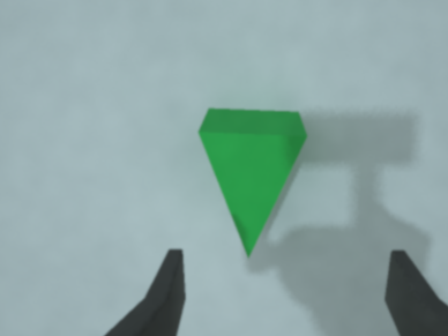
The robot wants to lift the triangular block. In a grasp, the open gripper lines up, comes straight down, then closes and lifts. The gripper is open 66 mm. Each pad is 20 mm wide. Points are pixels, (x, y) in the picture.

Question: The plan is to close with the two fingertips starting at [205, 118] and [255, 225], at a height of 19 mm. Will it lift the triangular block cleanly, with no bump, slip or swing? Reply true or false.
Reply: false
